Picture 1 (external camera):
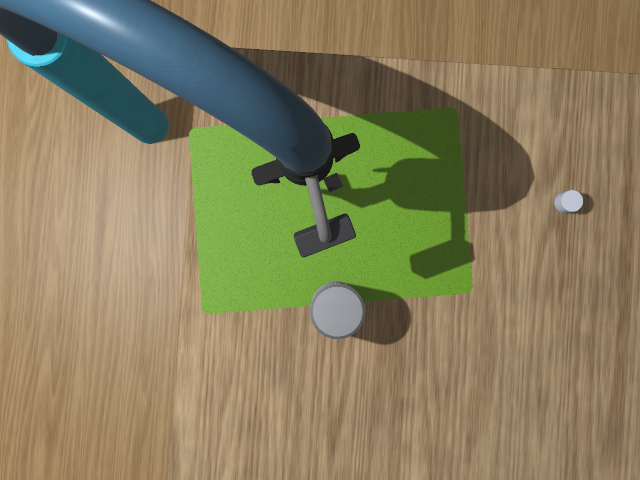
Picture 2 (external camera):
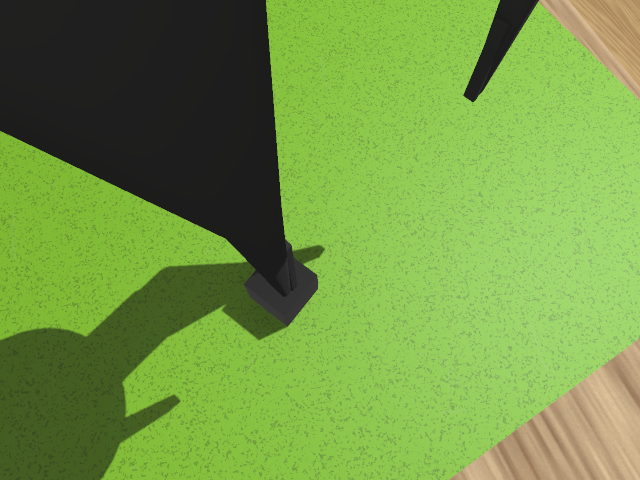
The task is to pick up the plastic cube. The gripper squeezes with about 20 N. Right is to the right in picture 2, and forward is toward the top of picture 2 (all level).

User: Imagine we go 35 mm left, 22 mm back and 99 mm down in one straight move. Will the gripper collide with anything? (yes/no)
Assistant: yes
